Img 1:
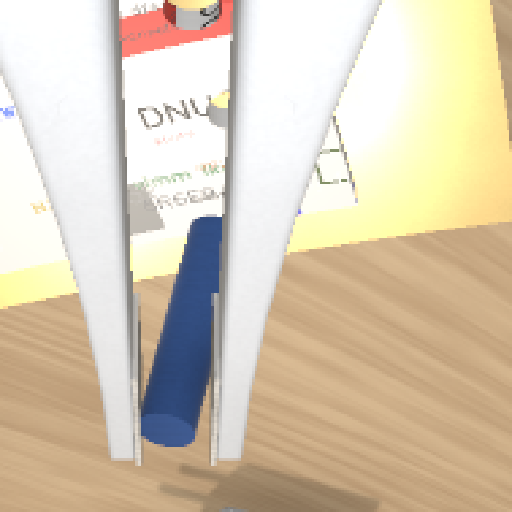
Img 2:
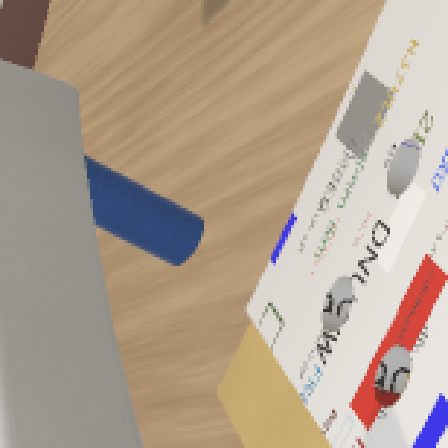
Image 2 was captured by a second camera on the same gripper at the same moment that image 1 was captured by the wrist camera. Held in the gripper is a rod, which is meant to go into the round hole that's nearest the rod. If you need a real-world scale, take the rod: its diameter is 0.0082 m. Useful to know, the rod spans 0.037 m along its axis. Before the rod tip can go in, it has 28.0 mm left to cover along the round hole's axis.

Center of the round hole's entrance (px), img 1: (233, 111)
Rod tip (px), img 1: (215, 233)
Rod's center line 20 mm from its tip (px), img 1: (190, 334)
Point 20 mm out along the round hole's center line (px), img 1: (236, 198)
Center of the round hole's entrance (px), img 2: (337, 304)
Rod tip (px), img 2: (185, 240)
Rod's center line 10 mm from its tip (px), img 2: (130, 211)
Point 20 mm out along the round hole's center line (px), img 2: (222, 269)
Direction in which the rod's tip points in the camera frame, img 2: [0.83, 0.48, 0.27]
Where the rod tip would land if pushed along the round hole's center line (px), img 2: (349, 290)
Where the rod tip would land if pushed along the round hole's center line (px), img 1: (212, 109)
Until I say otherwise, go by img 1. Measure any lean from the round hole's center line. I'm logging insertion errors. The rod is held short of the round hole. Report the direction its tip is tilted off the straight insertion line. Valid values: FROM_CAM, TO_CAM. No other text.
FROM_CAM
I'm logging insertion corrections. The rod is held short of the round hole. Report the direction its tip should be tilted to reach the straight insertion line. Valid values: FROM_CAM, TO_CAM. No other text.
TO_CAM
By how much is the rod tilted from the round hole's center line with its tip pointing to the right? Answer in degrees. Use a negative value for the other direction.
11.4
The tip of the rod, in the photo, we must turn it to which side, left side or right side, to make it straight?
left
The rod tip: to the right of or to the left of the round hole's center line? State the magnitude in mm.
3.4 mm left
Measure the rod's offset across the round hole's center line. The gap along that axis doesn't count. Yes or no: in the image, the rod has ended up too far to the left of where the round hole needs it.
Yes
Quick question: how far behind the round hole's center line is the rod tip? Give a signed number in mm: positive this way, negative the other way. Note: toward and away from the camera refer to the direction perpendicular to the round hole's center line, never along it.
-0.7
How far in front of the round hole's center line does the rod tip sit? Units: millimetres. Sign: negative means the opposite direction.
0.7
